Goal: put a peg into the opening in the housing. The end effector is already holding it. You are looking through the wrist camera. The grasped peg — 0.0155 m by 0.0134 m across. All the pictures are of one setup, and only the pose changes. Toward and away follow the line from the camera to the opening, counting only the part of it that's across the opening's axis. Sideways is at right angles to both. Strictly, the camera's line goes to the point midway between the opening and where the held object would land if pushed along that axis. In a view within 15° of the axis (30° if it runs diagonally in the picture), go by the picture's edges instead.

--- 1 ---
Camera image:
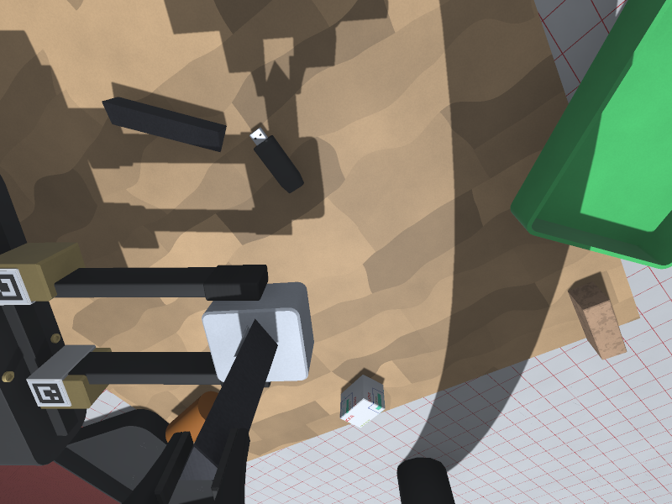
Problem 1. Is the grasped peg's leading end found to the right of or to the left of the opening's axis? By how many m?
right, 0.0011 m
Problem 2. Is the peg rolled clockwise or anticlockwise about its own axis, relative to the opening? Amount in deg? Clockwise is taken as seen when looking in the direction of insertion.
clockwise, 1°
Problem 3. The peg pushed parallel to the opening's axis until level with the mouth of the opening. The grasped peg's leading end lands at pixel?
[259, 335]

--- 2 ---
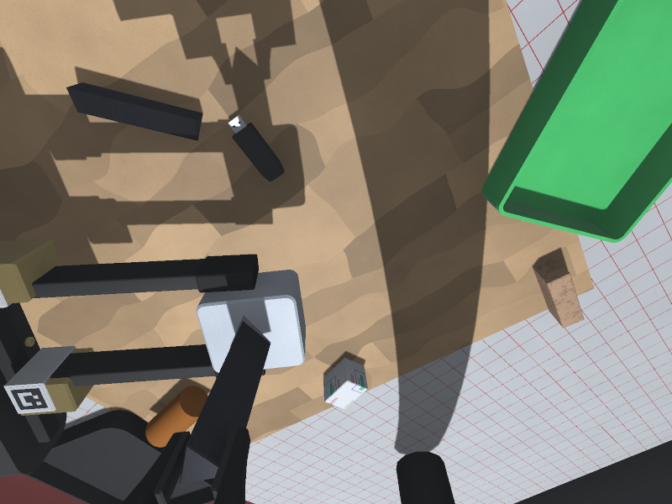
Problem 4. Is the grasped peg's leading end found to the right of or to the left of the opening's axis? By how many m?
right, 0.0011 m
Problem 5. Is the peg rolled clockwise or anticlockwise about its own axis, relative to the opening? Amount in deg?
anticlockwise, 9°
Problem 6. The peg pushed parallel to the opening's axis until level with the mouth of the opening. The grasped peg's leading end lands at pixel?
[251, 333]

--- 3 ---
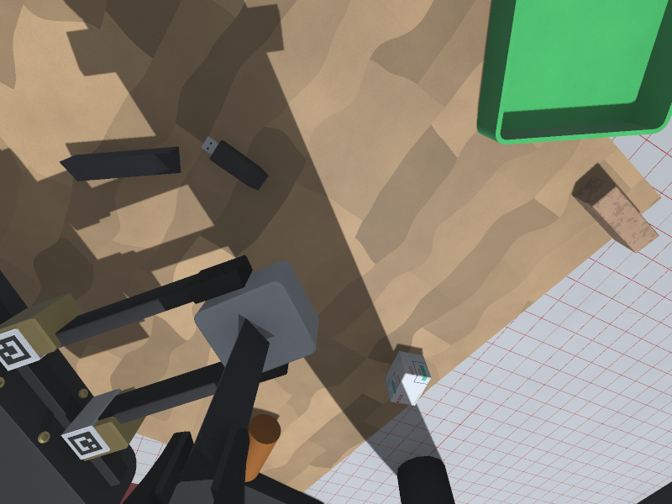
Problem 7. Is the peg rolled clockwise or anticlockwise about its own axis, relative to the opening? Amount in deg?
clockwise, 19°
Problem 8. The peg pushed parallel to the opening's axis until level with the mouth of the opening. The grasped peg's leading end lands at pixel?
[250, 334]

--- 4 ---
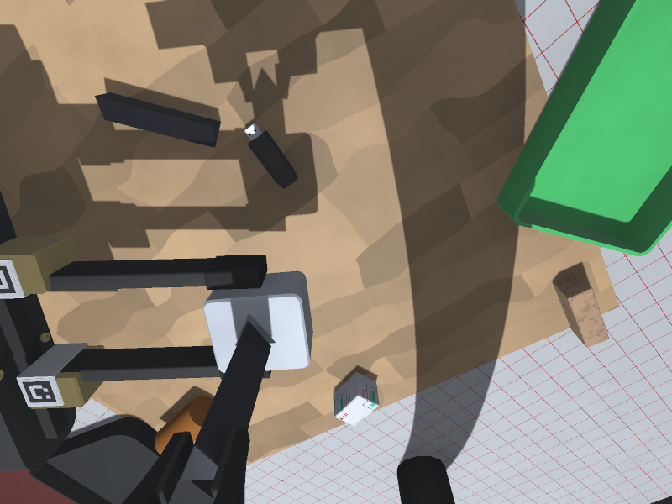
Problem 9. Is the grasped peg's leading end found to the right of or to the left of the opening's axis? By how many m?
0.0000 m
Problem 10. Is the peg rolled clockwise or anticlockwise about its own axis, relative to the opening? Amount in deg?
0°
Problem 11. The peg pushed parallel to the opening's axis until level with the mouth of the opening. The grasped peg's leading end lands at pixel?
[253, 334]
